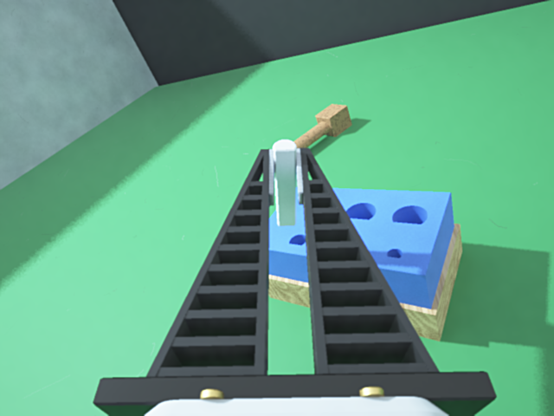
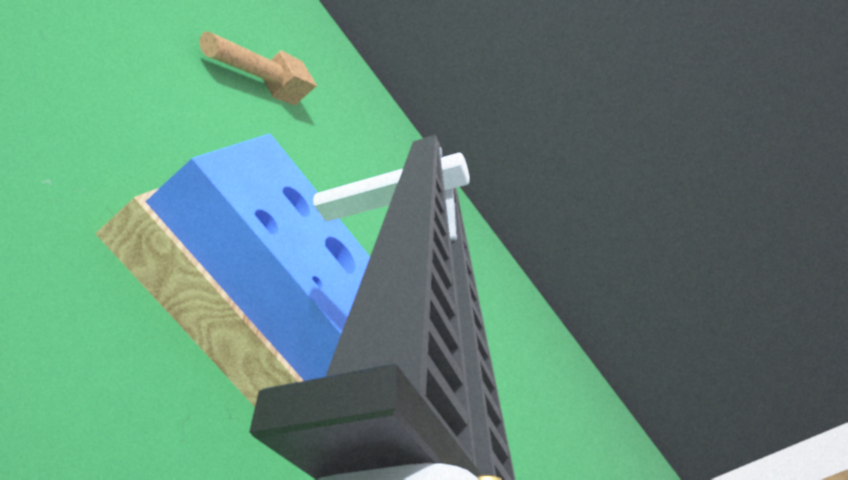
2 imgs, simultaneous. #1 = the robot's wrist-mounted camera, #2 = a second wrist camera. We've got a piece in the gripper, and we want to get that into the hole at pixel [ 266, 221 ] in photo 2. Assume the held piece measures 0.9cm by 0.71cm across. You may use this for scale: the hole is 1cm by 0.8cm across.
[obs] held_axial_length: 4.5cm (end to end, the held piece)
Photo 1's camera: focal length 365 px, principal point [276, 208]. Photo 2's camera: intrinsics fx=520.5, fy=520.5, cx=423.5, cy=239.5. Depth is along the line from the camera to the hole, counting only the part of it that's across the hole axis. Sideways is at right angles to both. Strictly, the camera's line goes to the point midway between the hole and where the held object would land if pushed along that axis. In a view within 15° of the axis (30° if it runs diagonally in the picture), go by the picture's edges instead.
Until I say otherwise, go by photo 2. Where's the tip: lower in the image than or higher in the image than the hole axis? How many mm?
7.0 mm lower

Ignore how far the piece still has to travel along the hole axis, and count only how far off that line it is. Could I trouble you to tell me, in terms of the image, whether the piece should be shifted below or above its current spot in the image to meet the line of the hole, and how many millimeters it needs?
Above, 7.0 mm

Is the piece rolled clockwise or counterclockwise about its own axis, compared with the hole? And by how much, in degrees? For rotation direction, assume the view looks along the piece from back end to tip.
29° counterclockwise

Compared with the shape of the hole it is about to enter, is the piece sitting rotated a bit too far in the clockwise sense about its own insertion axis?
No

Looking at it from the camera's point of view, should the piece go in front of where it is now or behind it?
behind

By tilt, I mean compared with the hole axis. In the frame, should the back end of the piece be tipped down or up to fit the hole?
up

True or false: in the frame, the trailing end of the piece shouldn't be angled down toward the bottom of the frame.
True
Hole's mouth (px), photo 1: [297, 240]
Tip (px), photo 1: [286, 222]
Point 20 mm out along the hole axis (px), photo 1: [285, 212]
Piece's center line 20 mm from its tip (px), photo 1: [286, 192]
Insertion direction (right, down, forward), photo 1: [0.34, 0.76, 0.55]
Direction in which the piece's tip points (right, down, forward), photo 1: [0.04, 0.68, 0.73]
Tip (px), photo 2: [319, 208]
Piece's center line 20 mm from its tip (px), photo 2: [381, 191]
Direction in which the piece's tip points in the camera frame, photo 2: [-0.94, 0.23, 0.24]
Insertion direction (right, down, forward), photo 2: [-0.78, 0.54, 0.31]
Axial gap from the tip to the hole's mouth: 22.6 mm
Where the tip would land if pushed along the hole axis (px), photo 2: [268, 248]
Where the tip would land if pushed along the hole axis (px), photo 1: [301, 255]
